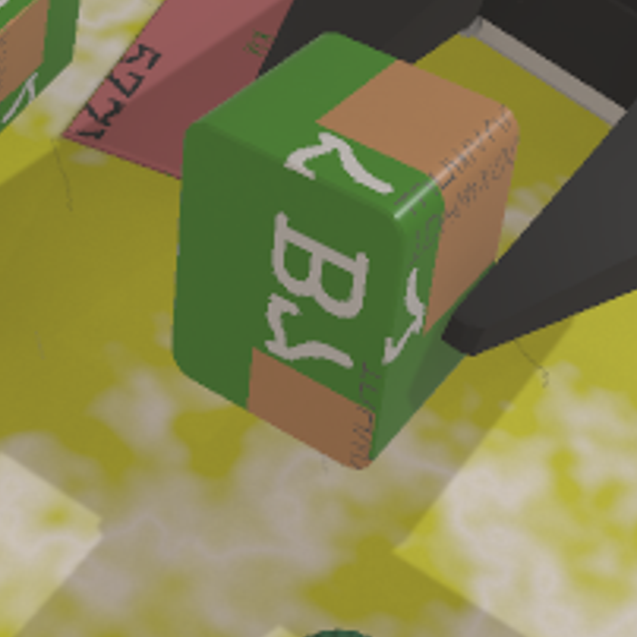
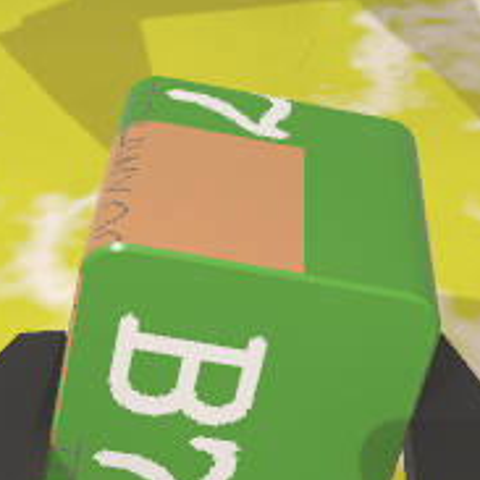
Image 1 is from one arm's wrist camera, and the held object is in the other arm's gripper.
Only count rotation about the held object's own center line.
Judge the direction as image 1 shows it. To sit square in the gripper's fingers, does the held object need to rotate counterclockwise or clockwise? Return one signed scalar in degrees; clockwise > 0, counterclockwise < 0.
12
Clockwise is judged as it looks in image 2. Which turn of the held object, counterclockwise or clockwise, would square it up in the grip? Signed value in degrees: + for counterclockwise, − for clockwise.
12
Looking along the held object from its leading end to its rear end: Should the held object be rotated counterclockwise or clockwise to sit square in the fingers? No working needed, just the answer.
clockwise
